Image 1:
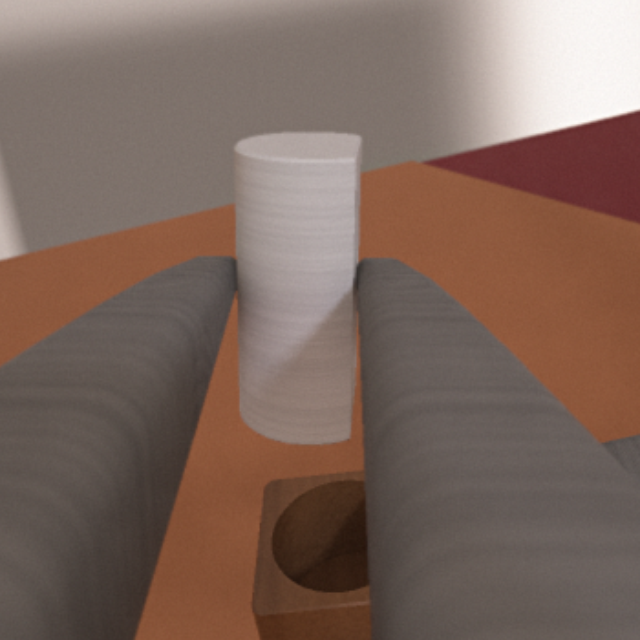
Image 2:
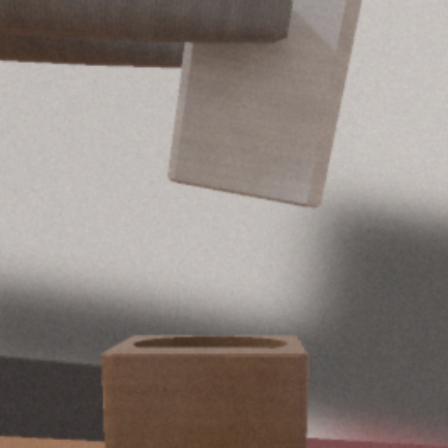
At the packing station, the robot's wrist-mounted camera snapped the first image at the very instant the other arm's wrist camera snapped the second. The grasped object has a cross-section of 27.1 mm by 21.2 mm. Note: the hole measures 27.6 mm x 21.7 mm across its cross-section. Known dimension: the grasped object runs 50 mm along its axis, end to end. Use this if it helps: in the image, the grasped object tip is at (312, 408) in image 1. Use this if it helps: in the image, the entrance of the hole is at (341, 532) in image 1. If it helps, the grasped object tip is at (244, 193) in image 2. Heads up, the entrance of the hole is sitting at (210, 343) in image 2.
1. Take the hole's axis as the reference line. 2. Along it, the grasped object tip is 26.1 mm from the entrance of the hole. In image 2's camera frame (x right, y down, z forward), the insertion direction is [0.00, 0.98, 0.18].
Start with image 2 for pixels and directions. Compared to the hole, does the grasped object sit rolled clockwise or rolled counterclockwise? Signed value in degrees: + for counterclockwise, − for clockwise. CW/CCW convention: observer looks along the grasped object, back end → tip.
-3.6

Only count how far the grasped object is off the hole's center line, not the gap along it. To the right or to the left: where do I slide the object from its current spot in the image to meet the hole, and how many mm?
To the left, 6.0 mm

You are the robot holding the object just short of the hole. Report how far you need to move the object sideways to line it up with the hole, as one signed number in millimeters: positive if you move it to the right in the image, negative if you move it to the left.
-6.0 mm

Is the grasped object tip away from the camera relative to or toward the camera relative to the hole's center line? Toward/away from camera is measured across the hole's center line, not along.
away

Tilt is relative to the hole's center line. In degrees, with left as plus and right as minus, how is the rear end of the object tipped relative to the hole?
-9.7°

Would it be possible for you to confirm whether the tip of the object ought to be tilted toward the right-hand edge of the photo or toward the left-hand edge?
It ought to be tilted toward the right-hand edge.

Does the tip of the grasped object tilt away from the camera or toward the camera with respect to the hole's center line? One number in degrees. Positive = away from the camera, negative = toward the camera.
+8.6

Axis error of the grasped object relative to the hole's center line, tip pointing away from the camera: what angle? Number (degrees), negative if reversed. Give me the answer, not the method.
+8.6
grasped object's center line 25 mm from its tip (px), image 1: (312, 282)
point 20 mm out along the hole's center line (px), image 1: (327, 453)
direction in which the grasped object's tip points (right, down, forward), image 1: [-0.02, 0.96, 0.27]
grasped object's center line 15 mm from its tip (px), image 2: (259, 102)
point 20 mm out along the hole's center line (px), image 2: (209, 228)
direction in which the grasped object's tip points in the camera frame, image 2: [-0.17, 0.93, 0.32]
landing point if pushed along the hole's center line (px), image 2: (244, 342)
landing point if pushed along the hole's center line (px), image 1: (330, 509)
